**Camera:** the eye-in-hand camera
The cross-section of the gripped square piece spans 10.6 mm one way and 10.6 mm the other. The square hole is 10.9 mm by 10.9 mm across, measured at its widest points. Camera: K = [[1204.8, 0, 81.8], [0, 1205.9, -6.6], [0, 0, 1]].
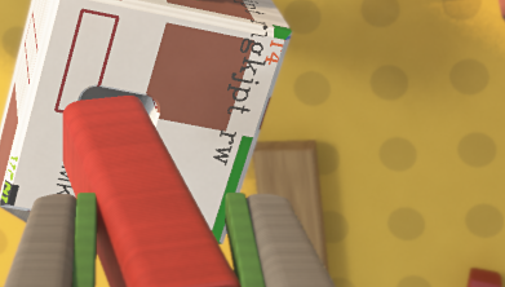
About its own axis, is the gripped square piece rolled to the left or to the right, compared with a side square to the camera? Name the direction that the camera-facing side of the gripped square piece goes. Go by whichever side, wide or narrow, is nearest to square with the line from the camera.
Right

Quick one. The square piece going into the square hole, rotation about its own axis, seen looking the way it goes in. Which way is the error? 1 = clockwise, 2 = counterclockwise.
2

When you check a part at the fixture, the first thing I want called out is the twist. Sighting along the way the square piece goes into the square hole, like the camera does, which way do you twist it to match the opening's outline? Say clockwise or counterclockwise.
clockwise

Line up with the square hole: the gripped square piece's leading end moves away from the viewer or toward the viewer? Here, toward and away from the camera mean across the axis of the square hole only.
Away

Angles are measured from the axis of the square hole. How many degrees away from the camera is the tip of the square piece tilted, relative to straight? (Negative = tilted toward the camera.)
-3.7°

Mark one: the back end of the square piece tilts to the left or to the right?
right

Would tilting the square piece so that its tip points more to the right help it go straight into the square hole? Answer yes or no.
yes

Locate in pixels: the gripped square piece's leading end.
(102, 133)

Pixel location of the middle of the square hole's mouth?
(113, 127)

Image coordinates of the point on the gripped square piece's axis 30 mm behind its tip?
(164, 269)

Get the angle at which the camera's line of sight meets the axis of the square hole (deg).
27.5°

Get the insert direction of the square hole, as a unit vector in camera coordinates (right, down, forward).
[-0.08, -0.35, 0.93]

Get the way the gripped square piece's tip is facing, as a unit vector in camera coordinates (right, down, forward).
[-0.21, -0.38, 0.90]

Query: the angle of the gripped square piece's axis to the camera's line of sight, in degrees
31.9°

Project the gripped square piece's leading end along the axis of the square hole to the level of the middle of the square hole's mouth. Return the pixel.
(94, 97)

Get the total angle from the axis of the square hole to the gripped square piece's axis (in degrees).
7.4°
